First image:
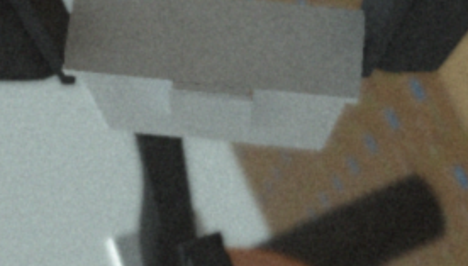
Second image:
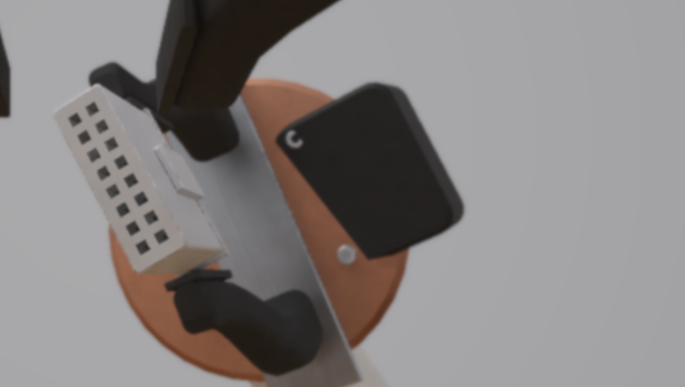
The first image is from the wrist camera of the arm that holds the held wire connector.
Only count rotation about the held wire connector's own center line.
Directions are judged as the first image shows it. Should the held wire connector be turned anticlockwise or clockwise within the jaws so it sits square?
Anticlockwise

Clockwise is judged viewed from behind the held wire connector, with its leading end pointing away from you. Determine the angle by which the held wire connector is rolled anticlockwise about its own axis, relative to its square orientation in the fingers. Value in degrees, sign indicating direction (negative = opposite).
-7

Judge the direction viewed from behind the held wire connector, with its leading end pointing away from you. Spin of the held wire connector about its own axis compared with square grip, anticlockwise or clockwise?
Clockwise
